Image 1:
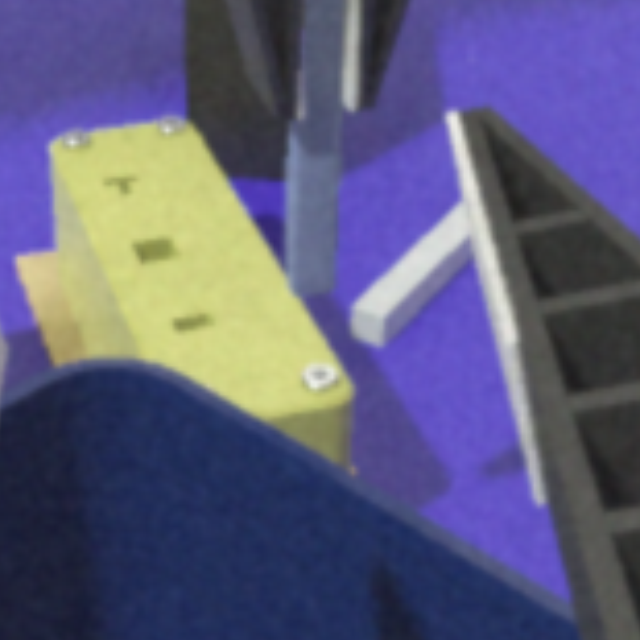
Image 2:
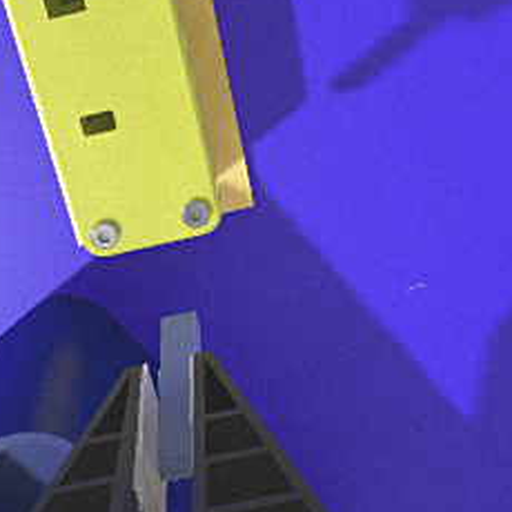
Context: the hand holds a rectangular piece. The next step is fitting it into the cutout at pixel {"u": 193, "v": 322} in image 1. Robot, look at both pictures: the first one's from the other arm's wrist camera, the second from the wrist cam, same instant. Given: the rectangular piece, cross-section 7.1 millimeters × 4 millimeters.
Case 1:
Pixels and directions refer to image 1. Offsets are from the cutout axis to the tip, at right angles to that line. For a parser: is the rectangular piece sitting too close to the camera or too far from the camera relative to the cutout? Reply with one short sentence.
It is too close to the camera.
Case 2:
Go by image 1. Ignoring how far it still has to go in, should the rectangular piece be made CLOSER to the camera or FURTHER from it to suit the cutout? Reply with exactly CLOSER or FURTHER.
FURTHER
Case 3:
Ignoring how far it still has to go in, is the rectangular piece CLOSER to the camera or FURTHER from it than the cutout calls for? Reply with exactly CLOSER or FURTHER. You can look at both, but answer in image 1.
CLOSER
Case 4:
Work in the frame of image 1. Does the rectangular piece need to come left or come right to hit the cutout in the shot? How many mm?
Left, 19.3 mm
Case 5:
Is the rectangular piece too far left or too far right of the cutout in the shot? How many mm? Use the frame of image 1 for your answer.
Right, 19.3 mm
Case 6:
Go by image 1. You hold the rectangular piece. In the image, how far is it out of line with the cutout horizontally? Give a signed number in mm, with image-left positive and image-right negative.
-19.3 mm
